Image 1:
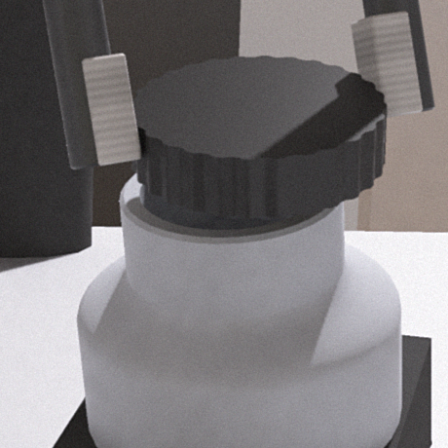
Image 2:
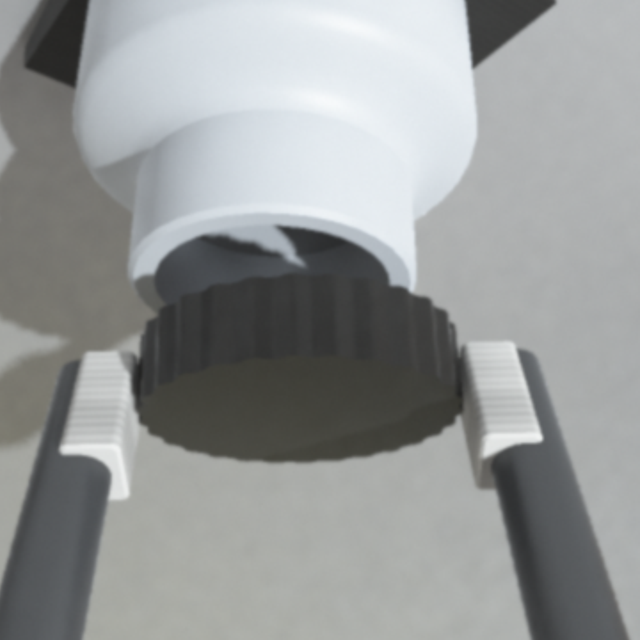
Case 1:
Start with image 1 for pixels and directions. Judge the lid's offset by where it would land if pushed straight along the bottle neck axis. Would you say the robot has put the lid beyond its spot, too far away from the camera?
No
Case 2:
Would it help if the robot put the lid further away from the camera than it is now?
Yes
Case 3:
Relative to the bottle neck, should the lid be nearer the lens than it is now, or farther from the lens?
Farther
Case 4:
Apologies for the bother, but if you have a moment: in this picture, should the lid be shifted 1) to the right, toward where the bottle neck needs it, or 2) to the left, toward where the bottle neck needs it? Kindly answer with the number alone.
2
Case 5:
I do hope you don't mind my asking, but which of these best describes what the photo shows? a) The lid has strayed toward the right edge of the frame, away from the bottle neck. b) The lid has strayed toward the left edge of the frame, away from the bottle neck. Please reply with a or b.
a
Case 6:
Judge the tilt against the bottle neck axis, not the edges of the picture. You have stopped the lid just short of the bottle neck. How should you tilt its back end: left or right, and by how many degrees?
Left, 2°
